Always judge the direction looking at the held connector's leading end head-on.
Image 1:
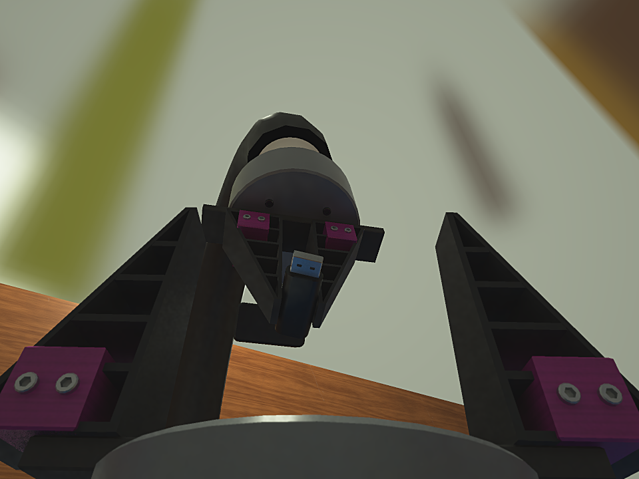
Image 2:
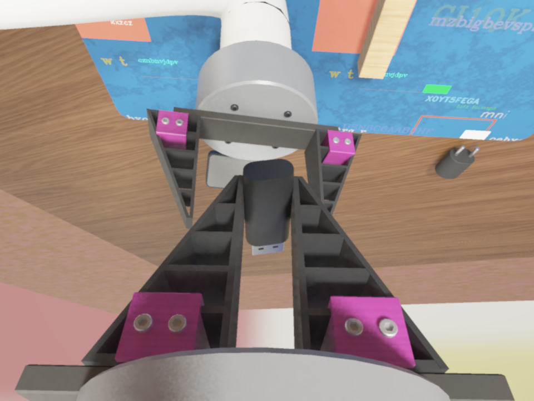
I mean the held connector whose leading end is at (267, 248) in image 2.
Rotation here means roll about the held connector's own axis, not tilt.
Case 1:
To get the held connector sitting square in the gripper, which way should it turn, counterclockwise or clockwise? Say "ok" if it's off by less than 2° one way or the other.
counterclockwise
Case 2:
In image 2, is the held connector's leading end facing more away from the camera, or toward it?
away
